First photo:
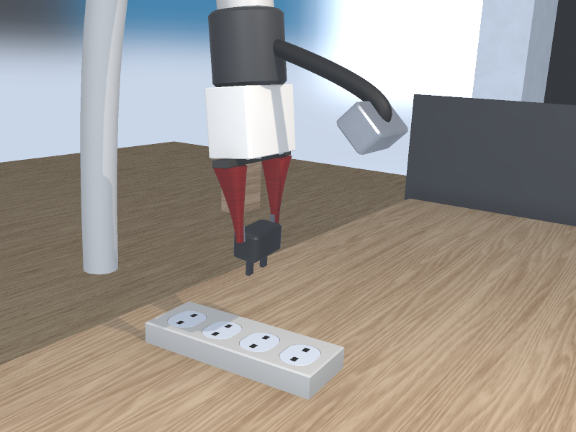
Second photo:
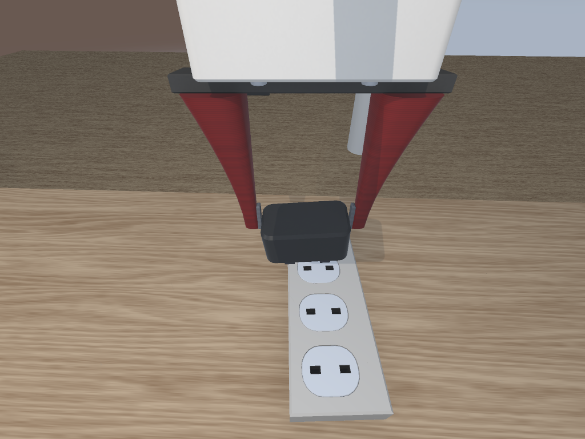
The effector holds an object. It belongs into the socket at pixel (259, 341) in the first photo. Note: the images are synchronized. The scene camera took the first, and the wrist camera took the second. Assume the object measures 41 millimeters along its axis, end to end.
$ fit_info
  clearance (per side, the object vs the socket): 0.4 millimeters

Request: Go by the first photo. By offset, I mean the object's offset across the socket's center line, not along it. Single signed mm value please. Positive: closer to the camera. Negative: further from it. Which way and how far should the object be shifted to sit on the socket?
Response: -17.8

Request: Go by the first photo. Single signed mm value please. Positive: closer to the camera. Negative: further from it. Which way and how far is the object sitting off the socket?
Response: 17.8

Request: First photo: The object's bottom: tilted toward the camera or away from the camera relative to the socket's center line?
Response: away

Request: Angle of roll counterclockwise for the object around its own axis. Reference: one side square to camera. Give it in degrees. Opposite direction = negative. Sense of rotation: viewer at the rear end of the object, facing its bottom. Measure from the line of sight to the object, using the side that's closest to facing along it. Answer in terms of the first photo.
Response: -34
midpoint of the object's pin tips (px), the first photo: [256, 270]
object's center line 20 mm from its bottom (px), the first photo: [257, 250]
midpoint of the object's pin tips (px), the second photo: [307, 261]
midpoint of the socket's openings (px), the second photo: [323, 311]
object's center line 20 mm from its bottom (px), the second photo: [306, 242]
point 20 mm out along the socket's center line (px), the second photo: [325, 299]
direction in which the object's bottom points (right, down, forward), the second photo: [0.08, 0.66, 0.74]
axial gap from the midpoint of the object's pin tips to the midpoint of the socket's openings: 79.3 mm
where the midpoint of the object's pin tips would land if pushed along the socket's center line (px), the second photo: [303, 317]
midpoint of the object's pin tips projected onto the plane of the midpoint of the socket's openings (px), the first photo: [253, 350]

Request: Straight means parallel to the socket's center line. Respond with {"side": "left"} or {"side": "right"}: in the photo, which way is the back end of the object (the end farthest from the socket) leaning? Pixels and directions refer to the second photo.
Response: {"side": "left"}

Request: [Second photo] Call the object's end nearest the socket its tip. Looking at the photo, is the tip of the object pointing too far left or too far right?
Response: It's pointing too far right.
